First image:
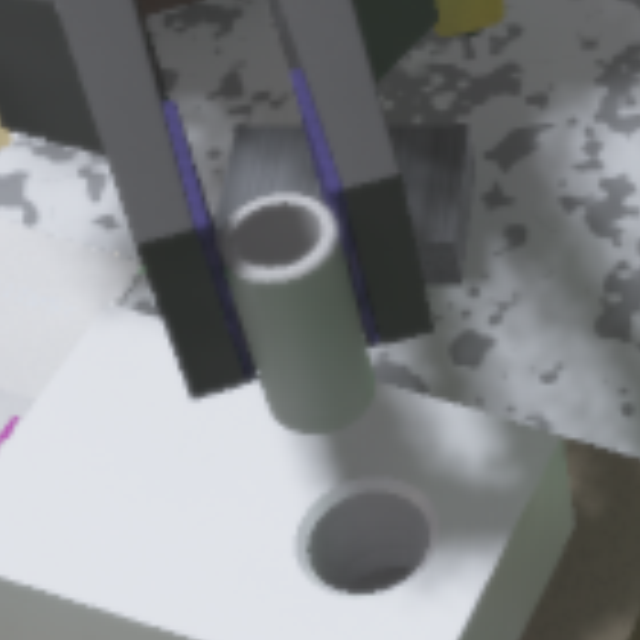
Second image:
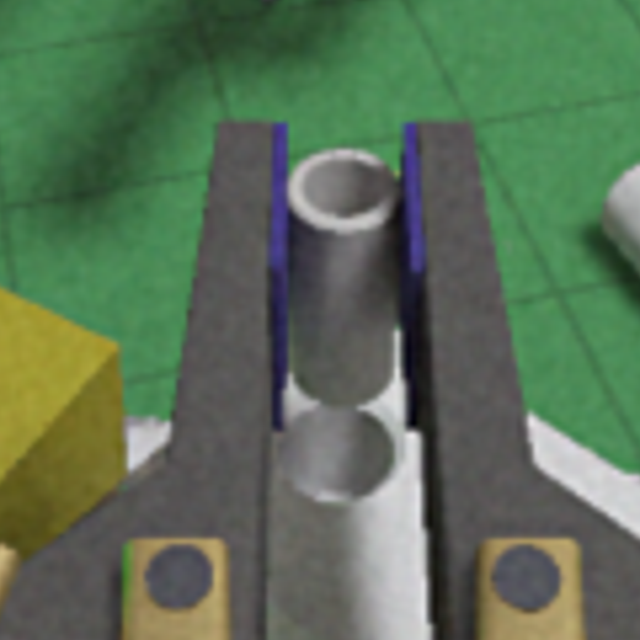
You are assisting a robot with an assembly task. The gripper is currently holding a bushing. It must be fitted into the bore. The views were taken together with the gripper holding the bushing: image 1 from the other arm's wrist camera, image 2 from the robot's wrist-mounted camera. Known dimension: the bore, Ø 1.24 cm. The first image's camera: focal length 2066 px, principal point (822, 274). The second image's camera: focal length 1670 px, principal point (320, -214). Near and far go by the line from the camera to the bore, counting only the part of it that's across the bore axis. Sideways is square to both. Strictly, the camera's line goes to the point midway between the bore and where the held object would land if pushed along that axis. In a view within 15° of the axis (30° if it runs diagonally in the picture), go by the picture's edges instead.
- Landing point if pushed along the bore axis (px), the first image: (351, 495)
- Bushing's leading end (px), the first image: (321, 391)
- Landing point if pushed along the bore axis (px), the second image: (341, 488)
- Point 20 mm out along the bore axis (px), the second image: (338, 306)
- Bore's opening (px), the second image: (336, 443)
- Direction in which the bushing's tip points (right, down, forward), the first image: [-0.01, 0.65, 0.76]
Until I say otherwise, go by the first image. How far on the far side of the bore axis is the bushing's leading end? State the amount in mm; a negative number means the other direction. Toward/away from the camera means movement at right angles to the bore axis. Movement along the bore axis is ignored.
+5.4
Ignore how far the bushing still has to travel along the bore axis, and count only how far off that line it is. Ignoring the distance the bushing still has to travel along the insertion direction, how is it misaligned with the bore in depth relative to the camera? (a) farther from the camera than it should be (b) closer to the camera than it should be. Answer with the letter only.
a
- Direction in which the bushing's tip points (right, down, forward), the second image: [0.00, 0.87, 0.49]
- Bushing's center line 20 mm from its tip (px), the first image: (282, 255)
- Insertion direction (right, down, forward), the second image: [0.00, 0.87, 0.49]
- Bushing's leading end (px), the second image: (342, 364)
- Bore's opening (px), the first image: (367, 536)
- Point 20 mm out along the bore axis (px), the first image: (334, 419)
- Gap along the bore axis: 17.9 mm
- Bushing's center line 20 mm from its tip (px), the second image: (344, 210)
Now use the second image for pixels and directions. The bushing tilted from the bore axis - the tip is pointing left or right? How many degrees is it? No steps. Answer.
0.0 degrees
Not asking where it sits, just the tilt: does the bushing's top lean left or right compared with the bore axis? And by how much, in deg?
0.0 degrees
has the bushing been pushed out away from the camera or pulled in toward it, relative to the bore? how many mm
pulled in toward the camera, 5.4 mm
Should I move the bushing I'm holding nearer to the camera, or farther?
I should move it farther.
